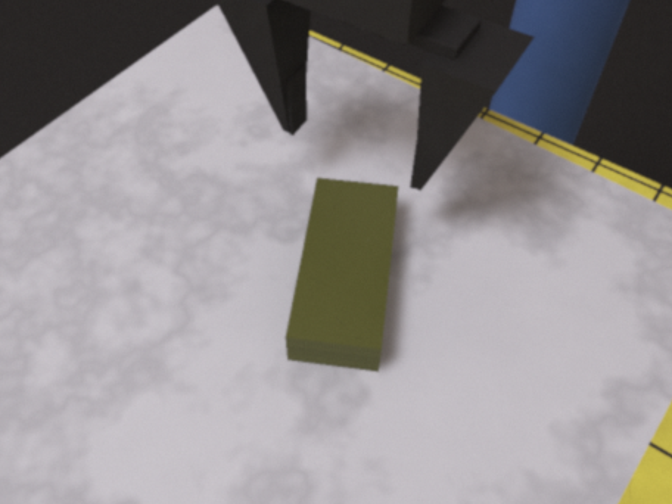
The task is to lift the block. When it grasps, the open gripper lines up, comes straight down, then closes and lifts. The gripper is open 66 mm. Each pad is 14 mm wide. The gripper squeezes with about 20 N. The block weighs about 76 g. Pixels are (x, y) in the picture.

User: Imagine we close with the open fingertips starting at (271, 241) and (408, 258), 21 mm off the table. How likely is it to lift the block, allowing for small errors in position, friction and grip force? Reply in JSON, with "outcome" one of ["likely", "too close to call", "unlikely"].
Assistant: {"outcome": "too close to call"}
